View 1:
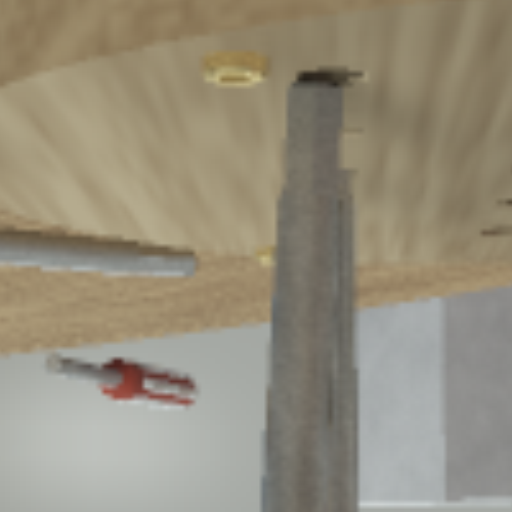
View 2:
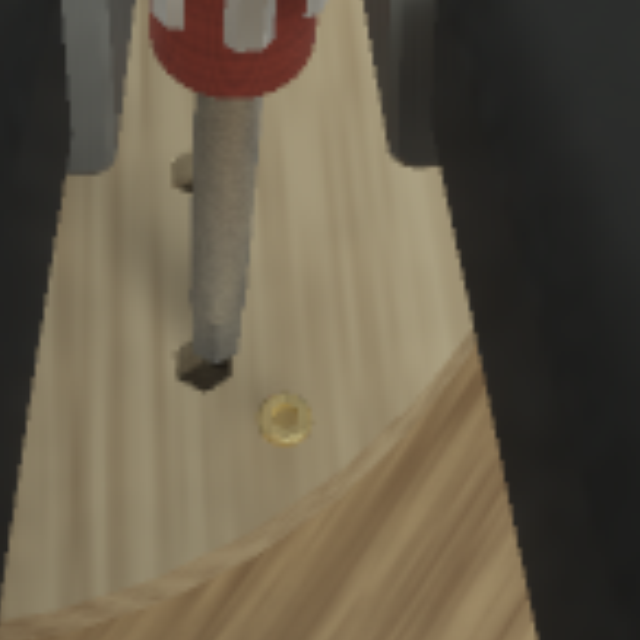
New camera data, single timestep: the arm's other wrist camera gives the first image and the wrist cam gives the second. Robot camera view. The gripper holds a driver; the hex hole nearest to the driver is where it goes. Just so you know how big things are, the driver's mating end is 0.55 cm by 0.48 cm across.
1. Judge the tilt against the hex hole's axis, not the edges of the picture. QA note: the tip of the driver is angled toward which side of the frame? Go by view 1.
Right
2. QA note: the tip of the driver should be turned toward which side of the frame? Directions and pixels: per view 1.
Left
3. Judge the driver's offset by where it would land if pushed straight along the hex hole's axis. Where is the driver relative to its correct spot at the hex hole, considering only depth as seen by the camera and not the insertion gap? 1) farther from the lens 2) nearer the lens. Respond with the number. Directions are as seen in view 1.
1
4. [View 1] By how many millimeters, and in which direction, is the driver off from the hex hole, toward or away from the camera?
2.3 mm away from the camera
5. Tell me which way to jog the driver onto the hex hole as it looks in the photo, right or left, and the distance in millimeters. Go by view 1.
Right, 1.3 millimeters
